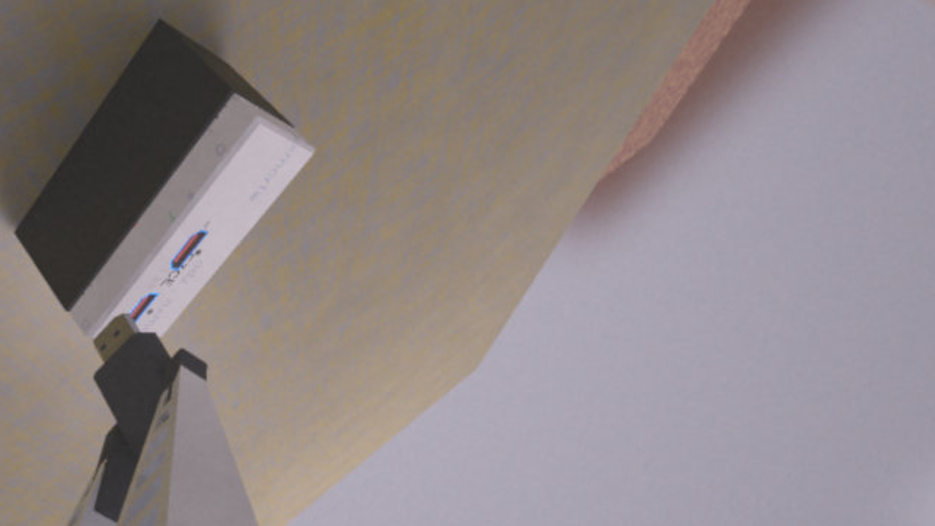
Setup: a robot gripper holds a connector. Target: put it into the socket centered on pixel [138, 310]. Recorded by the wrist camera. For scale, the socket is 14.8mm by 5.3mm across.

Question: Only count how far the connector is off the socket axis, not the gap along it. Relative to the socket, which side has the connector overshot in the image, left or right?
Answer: Left

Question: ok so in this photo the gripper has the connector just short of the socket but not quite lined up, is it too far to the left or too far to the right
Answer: too far to the left

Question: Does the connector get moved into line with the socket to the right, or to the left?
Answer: right

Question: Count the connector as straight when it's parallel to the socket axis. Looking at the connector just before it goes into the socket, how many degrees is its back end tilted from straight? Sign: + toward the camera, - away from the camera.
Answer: -3.1°

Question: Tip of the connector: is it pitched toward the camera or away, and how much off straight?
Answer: Toward, 3.1°

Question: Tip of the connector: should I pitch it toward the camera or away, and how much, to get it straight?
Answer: Away, 3.1°

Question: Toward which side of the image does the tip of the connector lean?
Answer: Right

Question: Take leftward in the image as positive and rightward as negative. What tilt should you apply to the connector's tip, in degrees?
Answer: 4.1°

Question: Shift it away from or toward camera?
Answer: Away
